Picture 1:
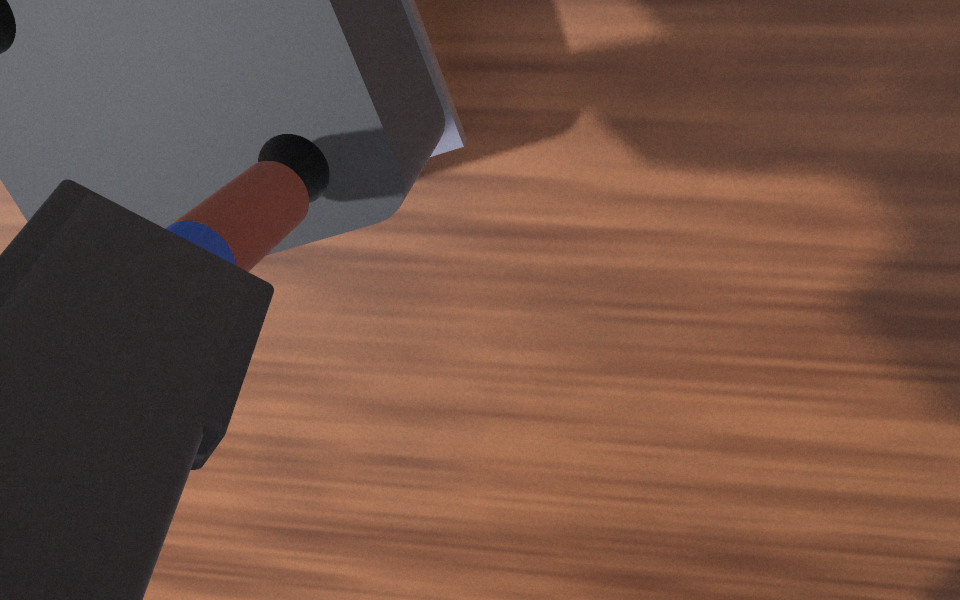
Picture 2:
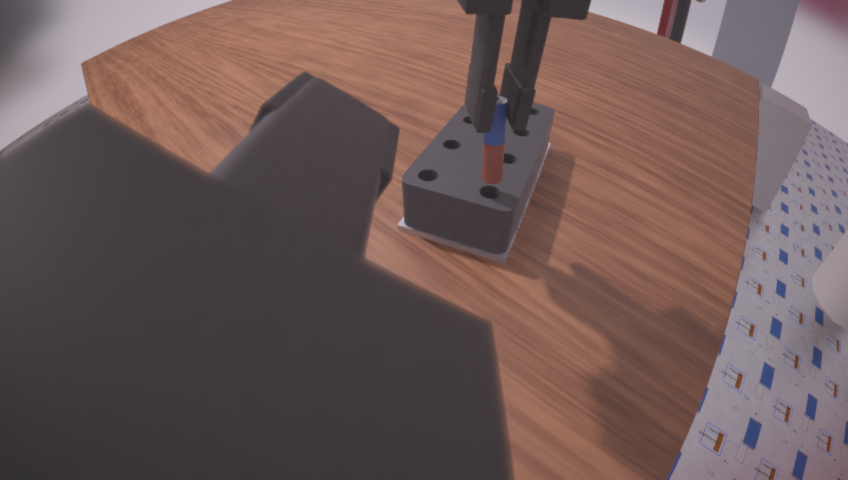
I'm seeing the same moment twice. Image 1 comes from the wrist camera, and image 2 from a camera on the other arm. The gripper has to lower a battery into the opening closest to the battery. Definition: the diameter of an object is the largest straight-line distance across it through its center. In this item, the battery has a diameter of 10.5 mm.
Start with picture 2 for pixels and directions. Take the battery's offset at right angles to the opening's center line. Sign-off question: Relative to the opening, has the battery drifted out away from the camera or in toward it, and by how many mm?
In toward the camera, 0.6 mm
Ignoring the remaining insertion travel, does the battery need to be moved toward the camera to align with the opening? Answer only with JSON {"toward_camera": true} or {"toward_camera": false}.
{"toward_camera": false}
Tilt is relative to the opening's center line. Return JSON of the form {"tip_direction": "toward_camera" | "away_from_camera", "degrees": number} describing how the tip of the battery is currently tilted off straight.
{"tip_direction": "toward_camera", "degrees": 3.2}
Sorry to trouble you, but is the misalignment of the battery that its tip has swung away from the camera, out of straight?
No
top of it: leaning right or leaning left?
left
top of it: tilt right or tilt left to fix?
right
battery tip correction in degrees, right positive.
-3.5
